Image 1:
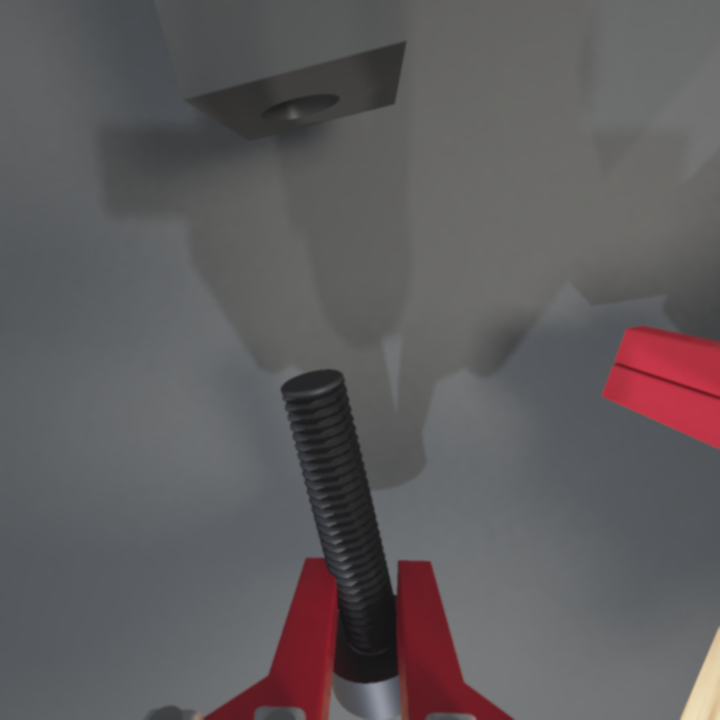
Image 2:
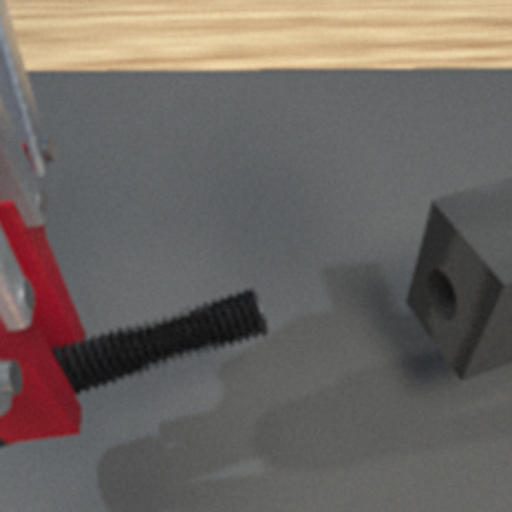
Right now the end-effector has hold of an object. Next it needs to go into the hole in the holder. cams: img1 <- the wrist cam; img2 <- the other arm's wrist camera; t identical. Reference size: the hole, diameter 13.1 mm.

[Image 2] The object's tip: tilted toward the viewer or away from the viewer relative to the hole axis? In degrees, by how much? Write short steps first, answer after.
If it were straight, the object would be seen about 79° from end-on
It's seen about 81° from end-on
Its back end leans 81 - 79 = 2° away from the viewer, so its tip points toward the viewer
=> 2 deg toward
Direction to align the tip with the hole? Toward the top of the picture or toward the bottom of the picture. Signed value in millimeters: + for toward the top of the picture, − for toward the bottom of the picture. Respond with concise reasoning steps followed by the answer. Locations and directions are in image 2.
Tip at (259, 311), hole at (441, 295)
Gap along the axis ≈ 44.0 mm
Pushed straight in, it lands at (426, 260)
Its miss has a component of 38.2 px toward the top of the picture
Scale that way ≈ 4.07 px/mm
Offset = 38.2 / 4.07 = 9.4 mm
=> -9.4
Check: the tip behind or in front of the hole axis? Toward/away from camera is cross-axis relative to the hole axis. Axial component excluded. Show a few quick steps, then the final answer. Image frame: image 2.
Image 2: tip at (259, 311), hole at (441, 295)
Image 1: tip at (311, 380), hole at (300, 107)
Let g be the gap along the axis, d the offset away from image 2's camera, and s the offset downward in image 2
s ≈ -9.4 mm
In image 2 it looks 39.4 mm out along the axis: 0.87 g + 0.49 d + 0.02 s = 39.4
In image 1 it looks -9.2 mm across the axis (right is positive): -0.53 d + 0.85 s = -9.2
Solving: g = 44.2 mm, d = 2.3 mm
=> Behind
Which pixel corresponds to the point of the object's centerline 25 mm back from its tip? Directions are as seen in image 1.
(341, 500)
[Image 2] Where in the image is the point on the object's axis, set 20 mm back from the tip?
(175, 337)
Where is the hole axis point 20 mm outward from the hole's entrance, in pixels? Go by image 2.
(368, 319)
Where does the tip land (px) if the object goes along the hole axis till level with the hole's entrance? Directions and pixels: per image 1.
(241, 116)
